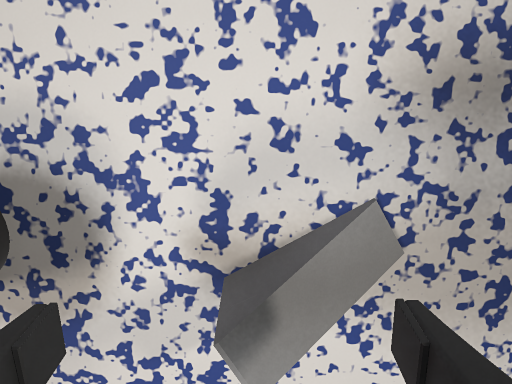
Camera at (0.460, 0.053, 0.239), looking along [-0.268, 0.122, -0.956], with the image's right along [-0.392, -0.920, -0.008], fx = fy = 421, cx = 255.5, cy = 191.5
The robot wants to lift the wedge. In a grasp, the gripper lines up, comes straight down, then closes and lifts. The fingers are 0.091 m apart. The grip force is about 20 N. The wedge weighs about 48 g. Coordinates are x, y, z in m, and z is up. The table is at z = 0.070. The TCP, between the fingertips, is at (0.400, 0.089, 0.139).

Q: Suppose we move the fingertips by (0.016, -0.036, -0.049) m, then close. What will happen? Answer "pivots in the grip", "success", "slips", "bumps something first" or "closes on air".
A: closes on air
